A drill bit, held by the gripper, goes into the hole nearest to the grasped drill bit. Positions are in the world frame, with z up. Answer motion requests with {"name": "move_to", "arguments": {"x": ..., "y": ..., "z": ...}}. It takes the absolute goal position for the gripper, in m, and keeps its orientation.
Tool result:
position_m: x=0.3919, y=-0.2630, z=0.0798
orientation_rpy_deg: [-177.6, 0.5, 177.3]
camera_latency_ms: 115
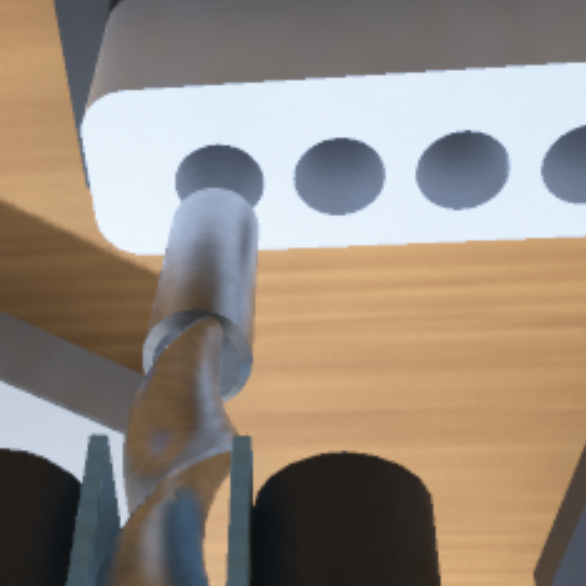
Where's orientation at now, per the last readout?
[-177.6, 0.5, 177.3]
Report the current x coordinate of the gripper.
0.3919
